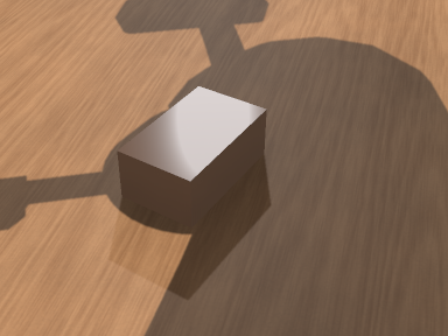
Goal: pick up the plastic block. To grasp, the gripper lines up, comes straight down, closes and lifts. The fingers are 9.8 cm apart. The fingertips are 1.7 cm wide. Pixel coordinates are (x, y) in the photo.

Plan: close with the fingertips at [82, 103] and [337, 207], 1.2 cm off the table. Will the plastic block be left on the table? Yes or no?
No
